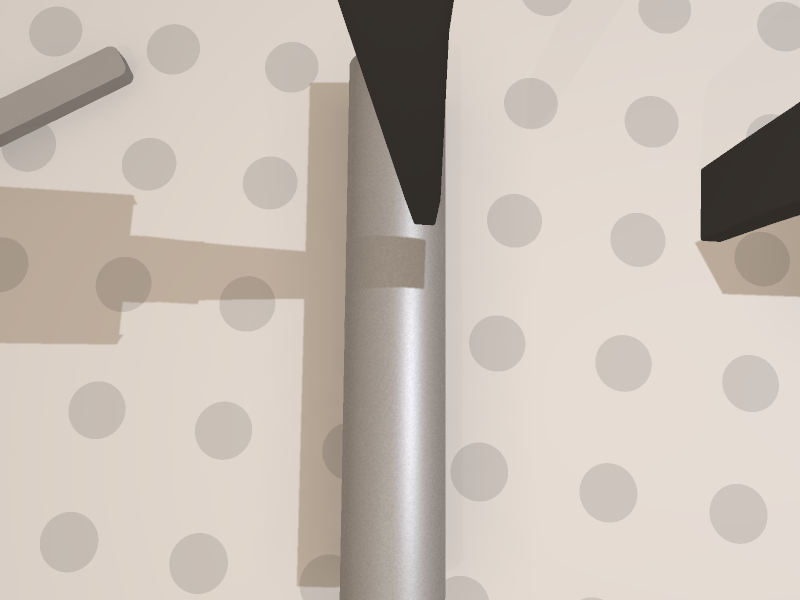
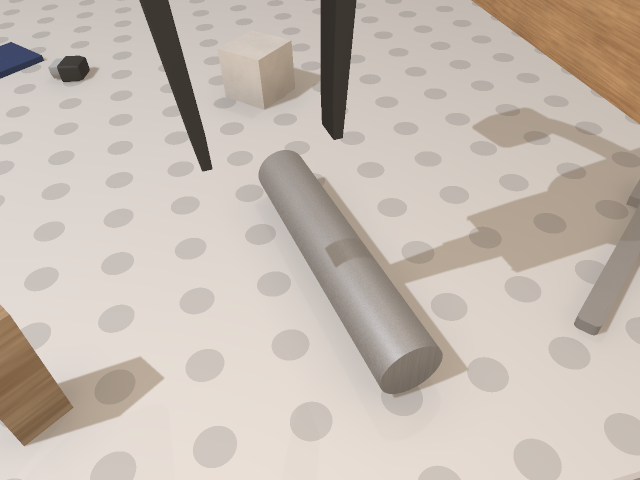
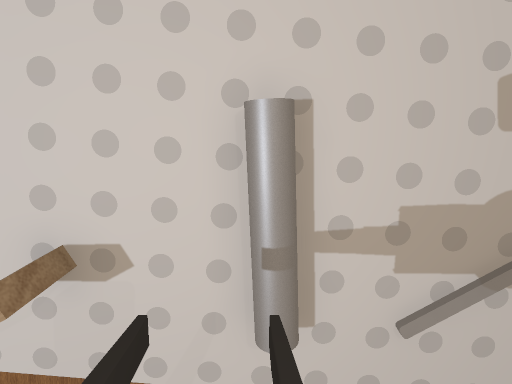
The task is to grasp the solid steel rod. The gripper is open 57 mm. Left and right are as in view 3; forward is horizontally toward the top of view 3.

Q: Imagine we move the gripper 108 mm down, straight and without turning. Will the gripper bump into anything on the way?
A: Yes.

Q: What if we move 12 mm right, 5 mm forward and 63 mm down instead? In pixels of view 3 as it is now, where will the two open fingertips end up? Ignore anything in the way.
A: [196, 265] and [282, 265]

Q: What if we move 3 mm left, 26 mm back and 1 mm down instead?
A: [146, 377] and [262, 376]

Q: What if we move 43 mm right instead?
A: [239, 329] and [359, 329]

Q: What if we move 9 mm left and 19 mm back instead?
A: [131, 366] and [249, 365]
